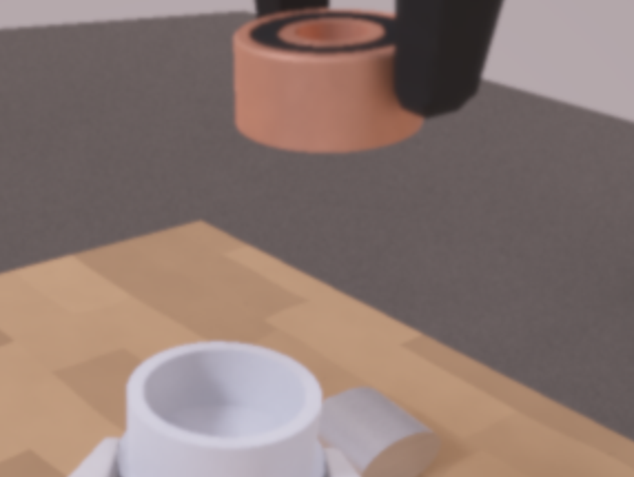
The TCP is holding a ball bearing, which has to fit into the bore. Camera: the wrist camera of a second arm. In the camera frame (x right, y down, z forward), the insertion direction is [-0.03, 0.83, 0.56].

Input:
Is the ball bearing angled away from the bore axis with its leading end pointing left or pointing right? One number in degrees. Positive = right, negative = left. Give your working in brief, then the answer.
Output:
Leading end at (328, 118)
10 mm back along its center line: (332, 16)
If it were straight, that would be at (339, 15)
The difference has a component of 7.4 px left
At about 10.19 px/mm, that's 7.4 / 10.19 = 0.7 mm
Its rear end leans asin(0.7 / 10) = 4° that way, so its leading end points right
=> 4

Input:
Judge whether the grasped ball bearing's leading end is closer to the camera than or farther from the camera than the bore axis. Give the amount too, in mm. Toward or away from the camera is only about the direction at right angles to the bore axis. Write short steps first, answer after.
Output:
Leading end at (328, 118), bore at (224, 389)
Gap along the axis ≈ 30.9 mm
Pushed straight in, it lands at (301, 369)
Its miss has a component of 26.2 px farther from the camera
Scale that way ≈ 4.27 px/mm
Offset = 26.2 / 4.27 = 6.1 mm
=> Farther, 6.1 mm

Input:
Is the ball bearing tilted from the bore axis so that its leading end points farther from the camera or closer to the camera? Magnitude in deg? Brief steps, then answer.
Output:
Leading end at (328, 118)
10 mm back along its center line: (332, 16)
If it were straight, that would be at (339, 15)
The difference has a component of 1.1 px closer to the camera
At about 1.77 px/mm, that's 1.1 / 1.77 = 0.6 mm
Its rear end leans asin(0.6 / 10) = 3° that way, so its leading end points farther from the camera
=> Farther, 3°

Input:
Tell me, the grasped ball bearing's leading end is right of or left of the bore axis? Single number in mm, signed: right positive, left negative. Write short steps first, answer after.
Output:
Leading end at (328, 118), bore at (224, 389)
Gap along the axis ≈ 30.9 mm
Pushed straight in, it lands at (301, 369)
Its miss has a component of 75.4 px right
Scale that way ≈ 8.13 px/mm
Offset = 75.4 / 8.13 = 9.3 mm
=> 9.3
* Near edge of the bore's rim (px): (217, 437)
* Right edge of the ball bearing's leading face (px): (422, 117)
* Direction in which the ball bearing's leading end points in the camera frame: [0.04, 0.79, 0.61]
